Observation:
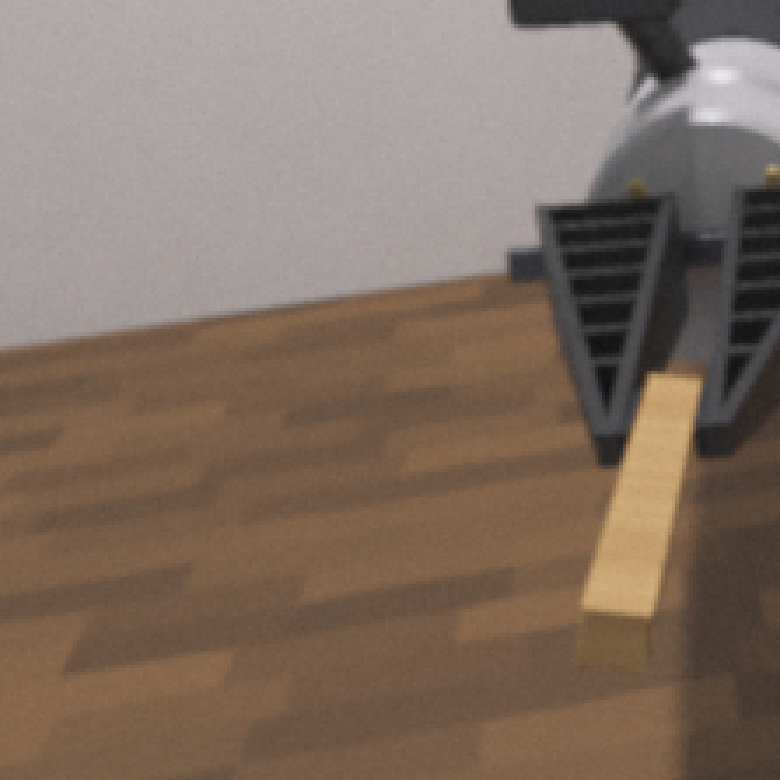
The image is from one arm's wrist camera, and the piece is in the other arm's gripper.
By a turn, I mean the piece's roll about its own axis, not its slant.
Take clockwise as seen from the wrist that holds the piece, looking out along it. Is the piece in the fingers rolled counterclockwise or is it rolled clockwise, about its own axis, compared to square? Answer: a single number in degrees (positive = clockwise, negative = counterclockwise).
-13
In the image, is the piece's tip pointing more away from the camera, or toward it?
Toward
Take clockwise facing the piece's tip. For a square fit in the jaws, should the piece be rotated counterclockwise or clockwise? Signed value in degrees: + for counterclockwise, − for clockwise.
13
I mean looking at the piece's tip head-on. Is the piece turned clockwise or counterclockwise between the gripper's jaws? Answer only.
Clockwise
